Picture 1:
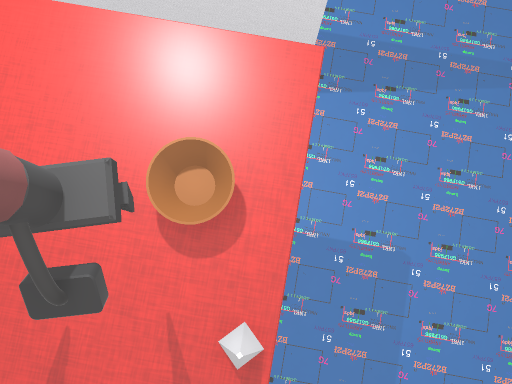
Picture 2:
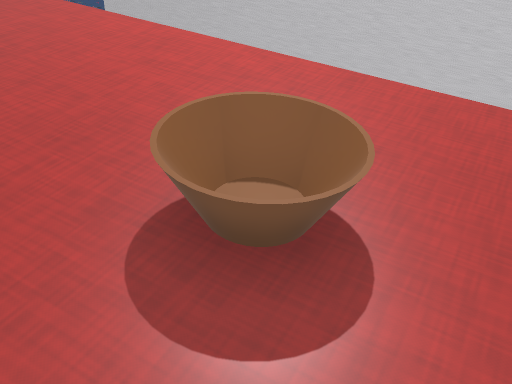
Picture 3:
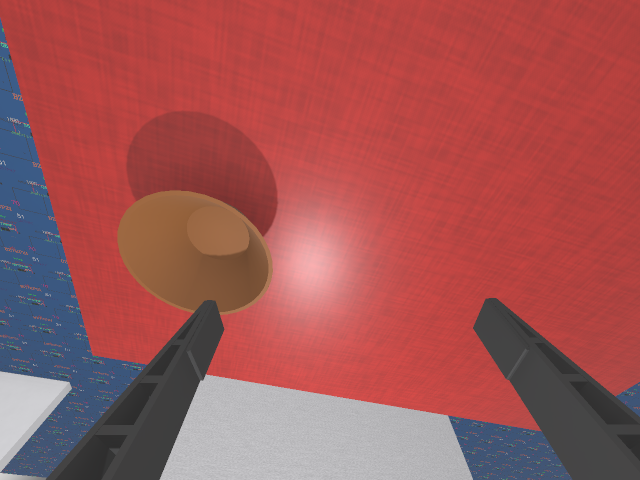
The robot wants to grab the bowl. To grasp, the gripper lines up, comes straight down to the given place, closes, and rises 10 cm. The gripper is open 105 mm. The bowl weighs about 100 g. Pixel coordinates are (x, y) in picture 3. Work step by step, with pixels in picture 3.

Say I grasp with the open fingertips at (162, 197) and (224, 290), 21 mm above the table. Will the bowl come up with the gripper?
Way in: a finger hits the bowl at (129, 213).
Answer: No
